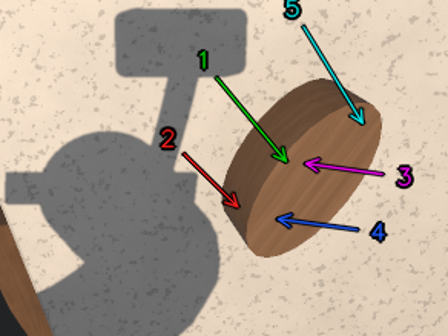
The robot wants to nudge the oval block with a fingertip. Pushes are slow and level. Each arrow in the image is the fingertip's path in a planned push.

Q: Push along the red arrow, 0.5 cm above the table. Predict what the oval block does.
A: It slides, and turns counterclockwise by about 30° (seen from above).
